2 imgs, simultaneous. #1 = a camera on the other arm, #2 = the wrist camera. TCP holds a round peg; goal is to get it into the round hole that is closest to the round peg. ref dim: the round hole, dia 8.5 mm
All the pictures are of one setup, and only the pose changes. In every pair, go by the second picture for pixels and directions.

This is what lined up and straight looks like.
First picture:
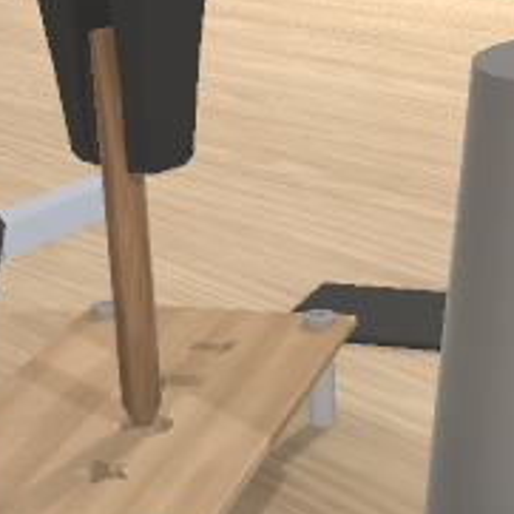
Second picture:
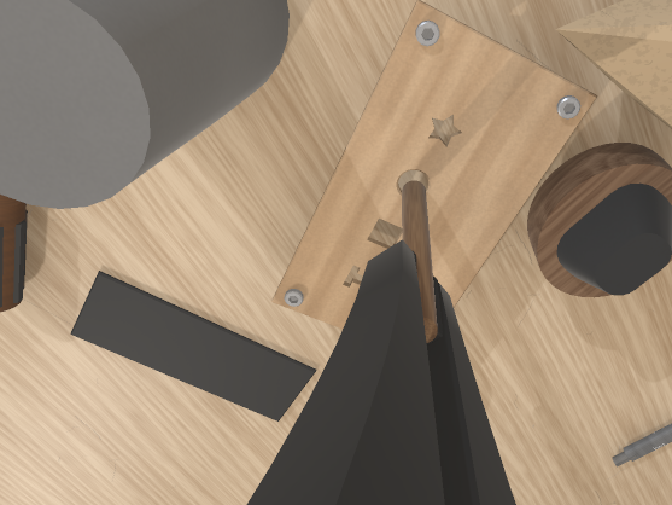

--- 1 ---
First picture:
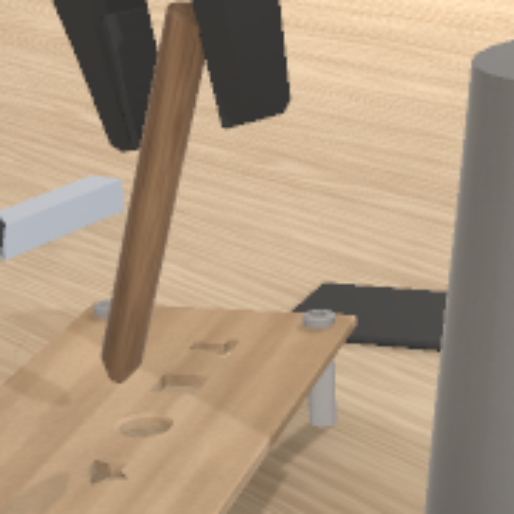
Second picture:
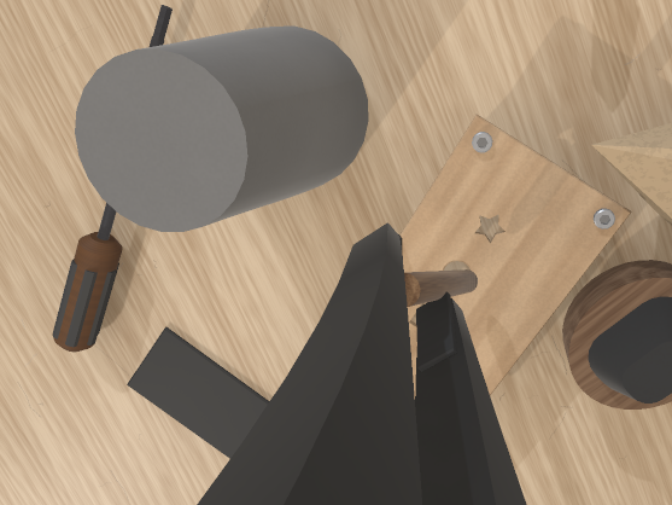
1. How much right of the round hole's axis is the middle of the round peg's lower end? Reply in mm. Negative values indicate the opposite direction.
4
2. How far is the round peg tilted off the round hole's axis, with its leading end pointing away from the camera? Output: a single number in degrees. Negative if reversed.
18
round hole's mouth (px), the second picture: (457, 275)
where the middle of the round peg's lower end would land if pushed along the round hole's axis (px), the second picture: (470, 269)
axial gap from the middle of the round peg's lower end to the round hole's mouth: 9 mm

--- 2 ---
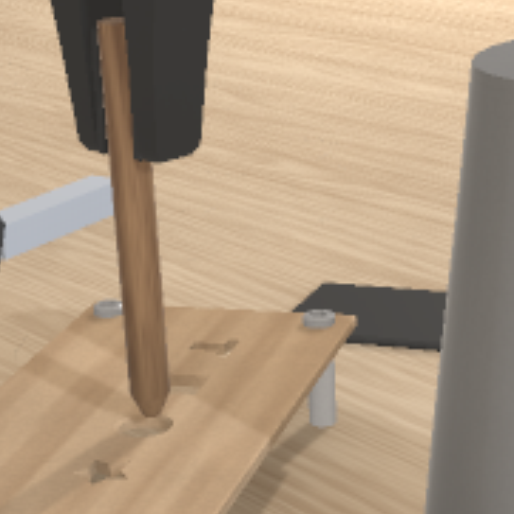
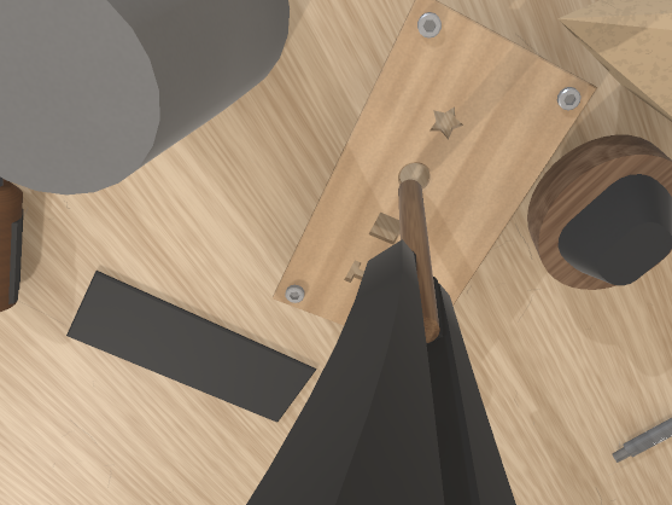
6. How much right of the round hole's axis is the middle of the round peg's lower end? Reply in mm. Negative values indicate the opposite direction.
-2
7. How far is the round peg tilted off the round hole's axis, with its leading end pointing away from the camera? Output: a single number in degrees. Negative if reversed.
-1
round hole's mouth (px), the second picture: (415, 178)
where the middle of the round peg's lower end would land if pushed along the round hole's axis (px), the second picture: (409, 182)
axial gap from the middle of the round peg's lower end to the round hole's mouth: 1 mm
